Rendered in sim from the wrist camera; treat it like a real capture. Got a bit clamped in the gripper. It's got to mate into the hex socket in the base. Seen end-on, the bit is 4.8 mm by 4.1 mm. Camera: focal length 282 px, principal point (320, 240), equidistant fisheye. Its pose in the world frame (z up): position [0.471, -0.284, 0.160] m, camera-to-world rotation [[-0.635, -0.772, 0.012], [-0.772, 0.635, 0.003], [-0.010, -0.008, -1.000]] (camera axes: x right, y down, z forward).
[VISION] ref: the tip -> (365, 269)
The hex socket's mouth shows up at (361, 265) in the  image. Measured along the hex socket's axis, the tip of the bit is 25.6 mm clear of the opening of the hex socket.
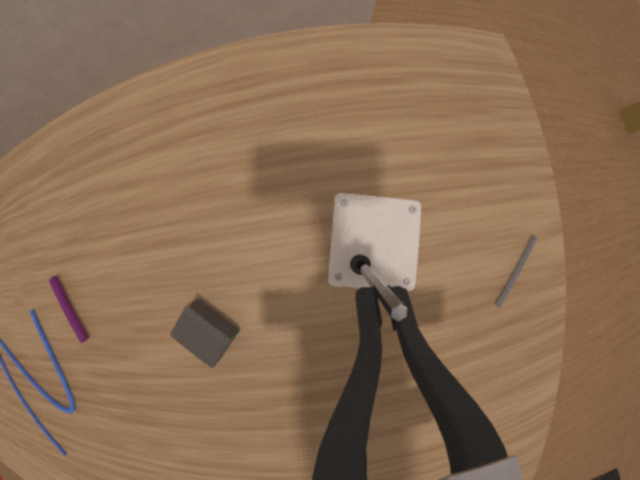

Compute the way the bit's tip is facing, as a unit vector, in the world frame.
[0.09, -0.06, -0.99]
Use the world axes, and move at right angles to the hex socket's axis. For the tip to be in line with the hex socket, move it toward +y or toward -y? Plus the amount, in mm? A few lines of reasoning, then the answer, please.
Move to the right ≈ 1.6 mm, along [-0.64, -0.77, 0.00]
Move toward the bottom of the picture ≈ 0.1 mm, along [-0.77, 0.64, 0.00]
y: 1.6 × -0.77 + 0.1 × 0.64 = -1.2 mm
Answer: 1.2 mm -y
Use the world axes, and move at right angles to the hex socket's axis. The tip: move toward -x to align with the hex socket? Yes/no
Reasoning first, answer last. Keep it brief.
Move to the right ≈ 1.6 mm, along [-0.64, -0.77, 0.00]
Move toward the bottom of the picture ≈ 0.1 mm, along [-0.77, 0.64, 0.00]
x: 1.6 × -0.64 + 0.1 × -0.77 = -1.1 mm
Answer: Yes
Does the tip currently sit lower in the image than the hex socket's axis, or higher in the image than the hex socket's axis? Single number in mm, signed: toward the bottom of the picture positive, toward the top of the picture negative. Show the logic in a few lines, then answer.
Tip at (365, 269), hex socket at (361, 265)
Gap along the axis ≈ 25.6 mm
Pushed straight in, it lands at (358, 264)
Its miss has a component of 0.2 px toward the top of the picture
Scale that way ≈ 1.86 px/mm
Offset = 0.2 / 1.86 = 0.1 mm
Answer: -0.1
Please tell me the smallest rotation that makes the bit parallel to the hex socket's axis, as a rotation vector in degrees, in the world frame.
[3, 5, 0]
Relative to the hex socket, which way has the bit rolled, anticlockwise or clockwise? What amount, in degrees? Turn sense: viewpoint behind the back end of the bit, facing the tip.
5 deg anticlockwise
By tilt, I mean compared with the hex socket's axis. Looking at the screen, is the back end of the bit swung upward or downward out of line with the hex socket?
downward
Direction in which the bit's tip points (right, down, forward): [0.00, -0.10, 1.00]
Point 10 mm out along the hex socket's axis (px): (363, 266)
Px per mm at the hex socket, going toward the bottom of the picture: 1.9
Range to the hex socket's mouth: 15.1 cm
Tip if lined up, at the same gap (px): (368, 269)
